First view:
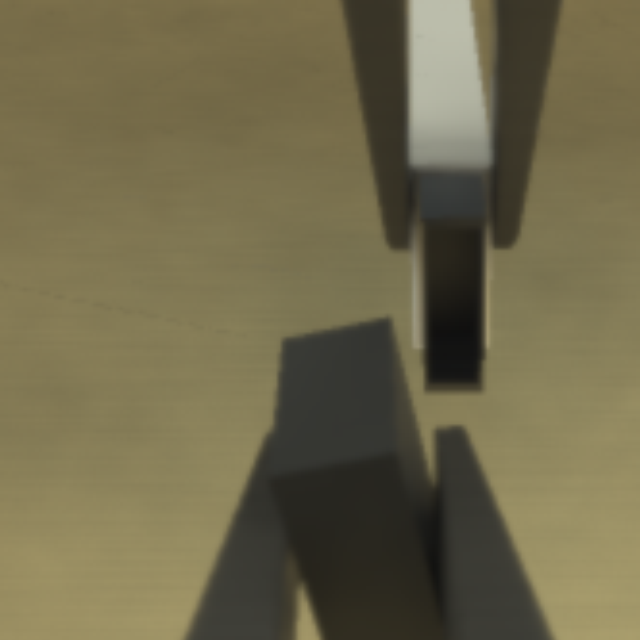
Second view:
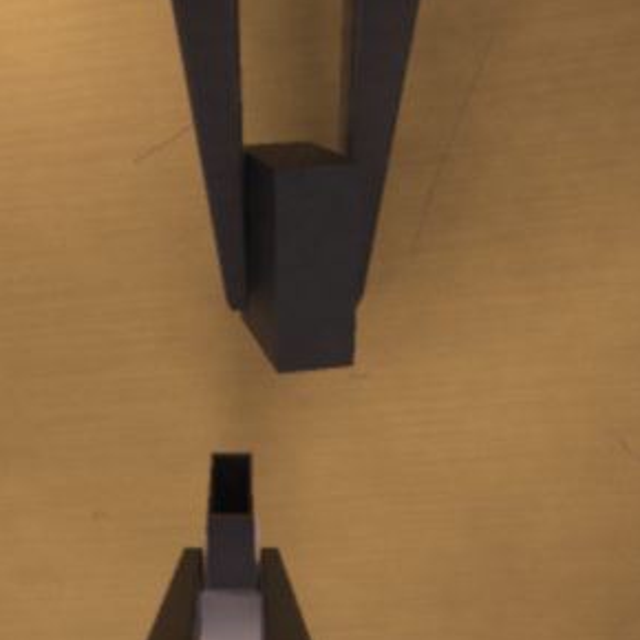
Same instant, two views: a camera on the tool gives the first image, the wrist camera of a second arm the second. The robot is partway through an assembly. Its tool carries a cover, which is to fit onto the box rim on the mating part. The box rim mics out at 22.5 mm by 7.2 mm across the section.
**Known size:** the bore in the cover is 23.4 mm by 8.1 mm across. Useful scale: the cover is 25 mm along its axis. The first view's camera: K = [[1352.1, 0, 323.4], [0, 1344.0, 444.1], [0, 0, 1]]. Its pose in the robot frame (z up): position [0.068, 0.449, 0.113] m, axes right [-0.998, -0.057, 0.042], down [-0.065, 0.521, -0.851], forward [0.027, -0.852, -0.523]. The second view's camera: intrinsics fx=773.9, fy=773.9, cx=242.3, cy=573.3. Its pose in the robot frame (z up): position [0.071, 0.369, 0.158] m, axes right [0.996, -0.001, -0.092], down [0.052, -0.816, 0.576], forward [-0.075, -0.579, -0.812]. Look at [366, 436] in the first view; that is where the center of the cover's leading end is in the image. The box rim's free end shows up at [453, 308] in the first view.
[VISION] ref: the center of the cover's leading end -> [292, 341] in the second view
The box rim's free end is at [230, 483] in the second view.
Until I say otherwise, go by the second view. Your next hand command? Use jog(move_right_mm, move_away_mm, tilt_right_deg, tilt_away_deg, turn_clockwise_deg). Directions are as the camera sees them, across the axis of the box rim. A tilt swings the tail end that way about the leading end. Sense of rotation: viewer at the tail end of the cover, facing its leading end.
jog(-9.4, -3.8, 2, 0, 11)

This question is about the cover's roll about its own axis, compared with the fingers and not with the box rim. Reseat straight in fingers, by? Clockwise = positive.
+11°

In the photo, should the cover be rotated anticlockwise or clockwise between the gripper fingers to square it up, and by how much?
It should be rotated 11° clockwise between the fingers.

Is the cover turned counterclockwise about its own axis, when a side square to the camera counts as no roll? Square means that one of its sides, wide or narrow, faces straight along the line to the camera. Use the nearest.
Yes
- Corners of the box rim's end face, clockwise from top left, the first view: [421, 218], [486, 216], [484, 392], [423, 393]
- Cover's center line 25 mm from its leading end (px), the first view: [367, 585]
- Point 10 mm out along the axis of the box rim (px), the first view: [456, 348]
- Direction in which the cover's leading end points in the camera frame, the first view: [0.02, -0.53, 0.85]
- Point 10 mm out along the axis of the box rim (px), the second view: [230, 426]
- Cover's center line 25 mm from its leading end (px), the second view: [293, 155]
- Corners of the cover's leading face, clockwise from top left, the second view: [240, 319], [305, 313], [354, 367], [277, 375]
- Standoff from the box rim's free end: 22.3 mm
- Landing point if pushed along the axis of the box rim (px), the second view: [287, 472]
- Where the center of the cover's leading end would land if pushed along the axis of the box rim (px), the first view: [372, 337]
